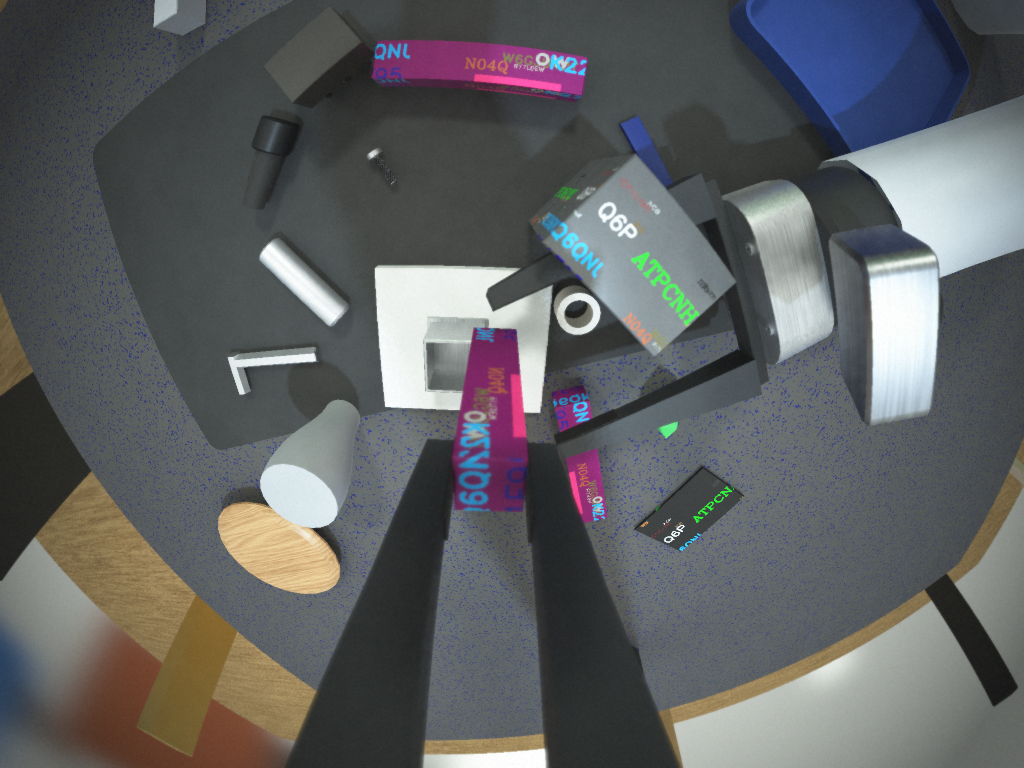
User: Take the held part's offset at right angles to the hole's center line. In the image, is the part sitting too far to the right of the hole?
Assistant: Yes

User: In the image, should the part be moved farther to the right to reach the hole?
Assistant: No

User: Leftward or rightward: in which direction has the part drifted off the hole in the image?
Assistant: Rightward

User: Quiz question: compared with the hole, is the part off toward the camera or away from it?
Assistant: Toward it

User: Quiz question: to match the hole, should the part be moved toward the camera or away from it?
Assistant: Away from it

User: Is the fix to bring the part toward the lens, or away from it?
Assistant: Away from the lens, 13 mm.
